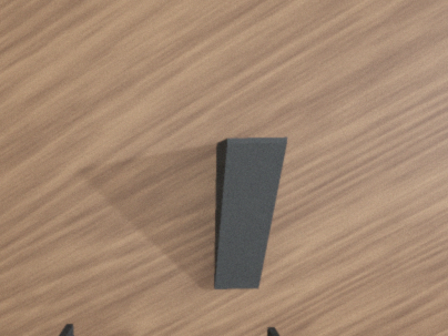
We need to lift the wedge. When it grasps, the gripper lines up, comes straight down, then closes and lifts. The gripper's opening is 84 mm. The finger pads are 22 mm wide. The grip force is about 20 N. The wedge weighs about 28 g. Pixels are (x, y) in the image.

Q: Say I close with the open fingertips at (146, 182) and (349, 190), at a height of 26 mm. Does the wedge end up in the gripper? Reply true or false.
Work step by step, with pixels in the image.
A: Way in: clear.
The fingers overlap it by 5 mm from their tips.
Width at the pads: 22 mm
Once gripped, the pads press on it about 5° from head-on.
Weight: about 28 g
Center of mass: (243, 200), 13 mm horizontally from the middle of where it's gripped
The pads can hold that.
Answer: true
